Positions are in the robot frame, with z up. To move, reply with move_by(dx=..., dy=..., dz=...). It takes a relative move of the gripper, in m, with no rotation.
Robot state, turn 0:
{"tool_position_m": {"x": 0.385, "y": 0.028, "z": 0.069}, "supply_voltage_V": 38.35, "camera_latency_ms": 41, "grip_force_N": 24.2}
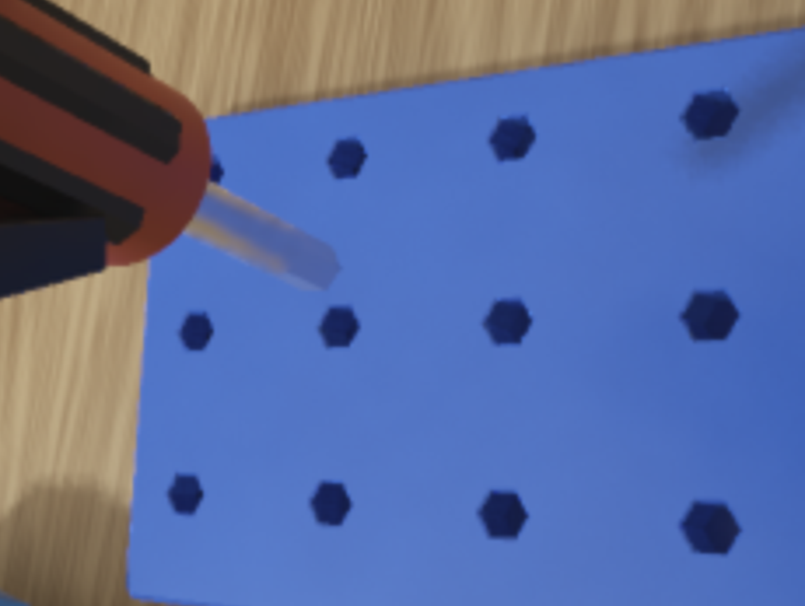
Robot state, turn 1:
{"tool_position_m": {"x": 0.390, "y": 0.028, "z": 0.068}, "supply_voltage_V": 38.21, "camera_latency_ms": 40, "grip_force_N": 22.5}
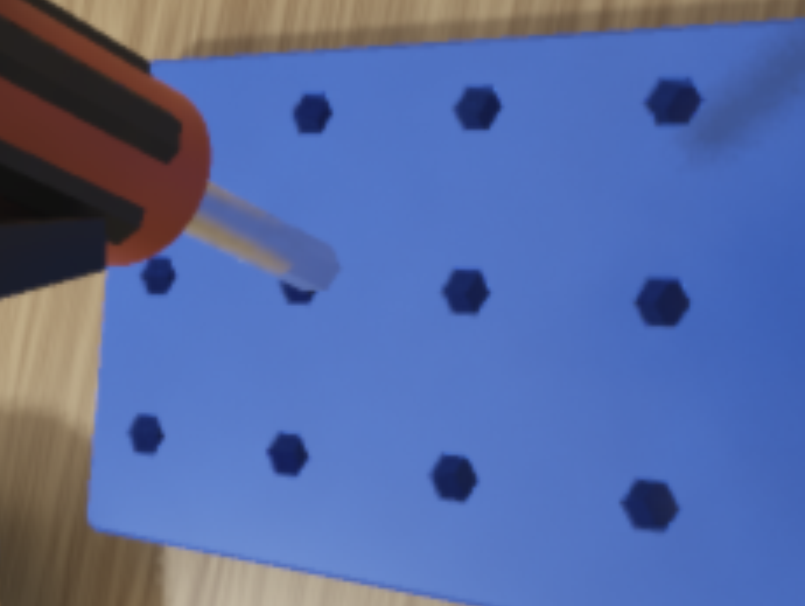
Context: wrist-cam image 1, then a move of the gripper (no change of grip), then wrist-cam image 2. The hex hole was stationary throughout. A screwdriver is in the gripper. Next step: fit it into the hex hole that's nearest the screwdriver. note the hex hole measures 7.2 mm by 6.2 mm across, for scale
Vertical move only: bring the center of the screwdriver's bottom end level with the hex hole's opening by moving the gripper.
move_by(dx=0.000, dy=0.000, dz=-0.041)
